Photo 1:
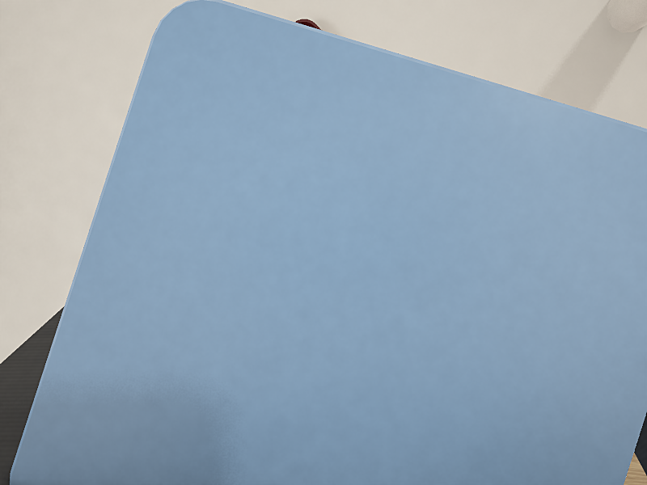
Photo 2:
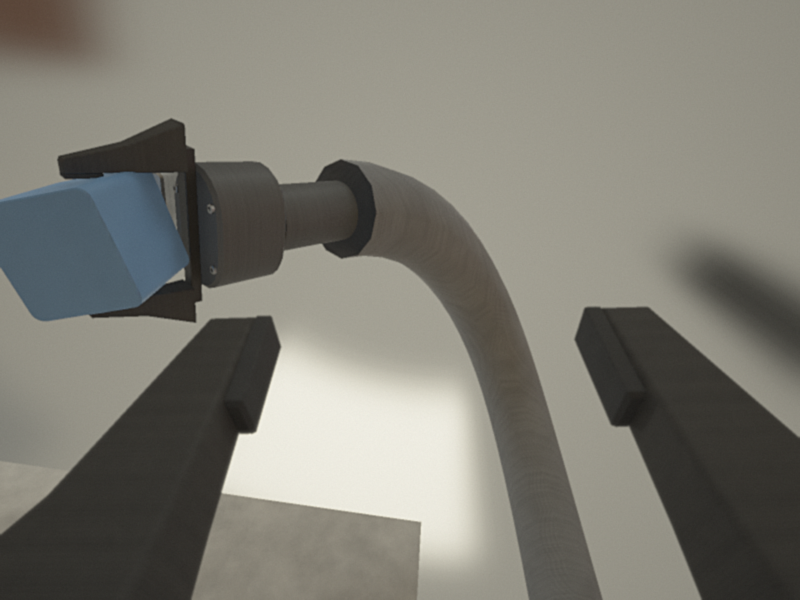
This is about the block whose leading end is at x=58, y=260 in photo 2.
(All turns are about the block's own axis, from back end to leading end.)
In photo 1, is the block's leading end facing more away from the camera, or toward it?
Away

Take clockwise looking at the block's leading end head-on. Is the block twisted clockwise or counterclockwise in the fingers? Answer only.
Counterclockwise

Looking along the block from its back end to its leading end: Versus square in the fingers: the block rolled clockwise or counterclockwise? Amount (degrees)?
Clockwise, 19 deg

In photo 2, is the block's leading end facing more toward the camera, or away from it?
Toward

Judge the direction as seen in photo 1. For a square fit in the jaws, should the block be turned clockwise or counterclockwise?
Counterclockwise
